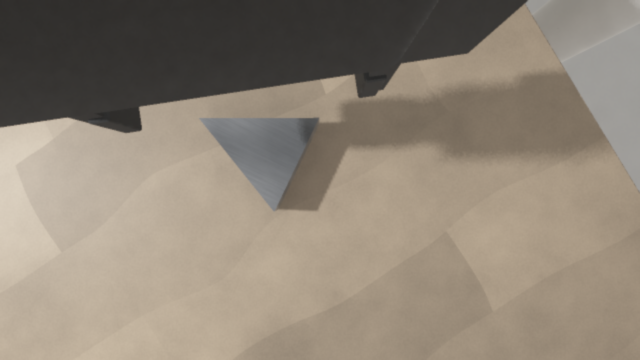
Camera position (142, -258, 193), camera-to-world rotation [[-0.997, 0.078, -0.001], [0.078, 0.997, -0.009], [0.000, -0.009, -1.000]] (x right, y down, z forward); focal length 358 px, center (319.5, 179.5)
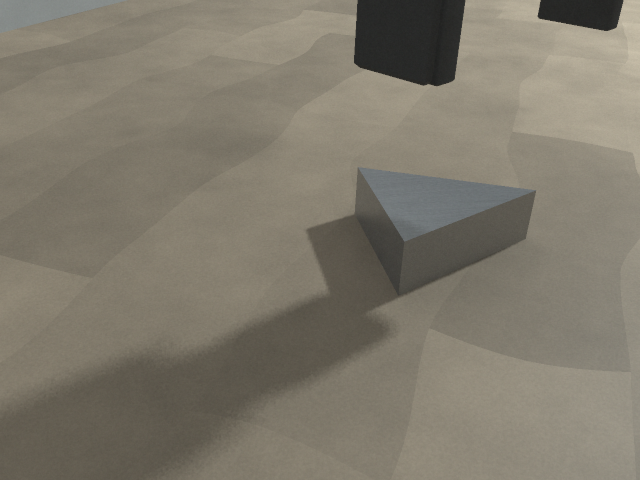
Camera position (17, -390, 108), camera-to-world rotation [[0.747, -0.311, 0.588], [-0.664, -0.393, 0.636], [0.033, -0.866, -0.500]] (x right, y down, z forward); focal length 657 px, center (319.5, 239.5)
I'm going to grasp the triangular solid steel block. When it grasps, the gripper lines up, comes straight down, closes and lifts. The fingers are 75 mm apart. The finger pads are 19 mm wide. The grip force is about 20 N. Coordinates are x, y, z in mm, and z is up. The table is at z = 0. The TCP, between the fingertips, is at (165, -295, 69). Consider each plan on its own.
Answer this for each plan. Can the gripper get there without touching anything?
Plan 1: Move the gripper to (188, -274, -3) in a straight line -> No
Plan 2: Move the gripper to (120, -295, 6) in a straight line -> No
